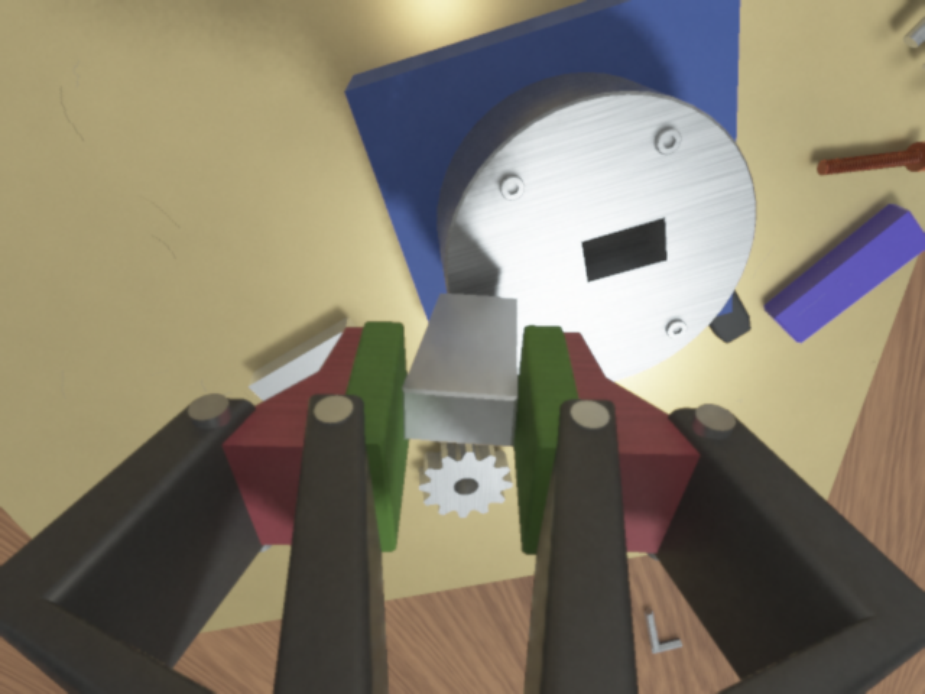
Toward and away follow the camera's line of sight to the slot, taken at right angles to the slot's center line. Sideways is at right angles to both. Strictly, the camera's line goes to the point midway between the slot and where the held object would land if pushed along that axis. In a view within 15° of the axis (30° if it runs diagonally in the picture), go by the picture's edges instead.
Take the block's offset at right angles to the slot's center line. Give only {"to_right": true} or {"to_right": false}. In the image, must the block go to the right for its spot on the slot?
{"to_right": true}
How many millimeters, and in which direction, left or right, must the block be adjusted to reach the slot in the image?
35.7 mm, right
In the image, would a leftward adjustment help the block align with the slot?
No
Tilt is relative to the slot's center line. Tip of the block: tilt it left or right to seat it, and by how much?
Left by 5.3°
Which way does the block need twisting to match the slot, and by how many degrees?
Counterclockwise, 16.7°
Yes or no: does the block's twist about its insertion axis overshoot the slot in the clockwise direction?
Yes
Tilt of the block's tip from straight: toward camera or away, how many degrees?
Away, 13.0°
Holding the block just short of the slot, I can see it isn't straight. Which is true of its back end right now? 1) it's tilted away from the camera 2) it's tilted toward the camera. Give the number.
2
